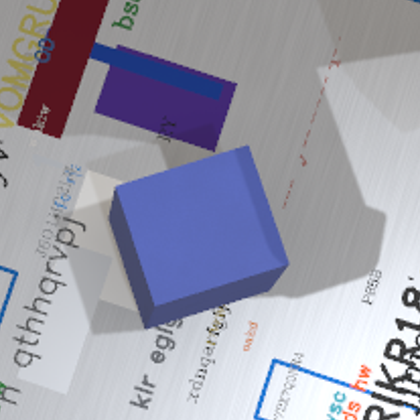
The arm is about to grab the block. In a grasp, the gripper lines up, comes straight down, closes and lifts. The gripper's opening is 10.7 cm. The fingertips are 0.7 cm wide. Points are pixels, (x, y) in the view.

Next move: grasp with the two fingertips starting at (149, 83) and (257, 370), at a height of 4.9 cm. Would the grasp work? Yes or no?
Yes
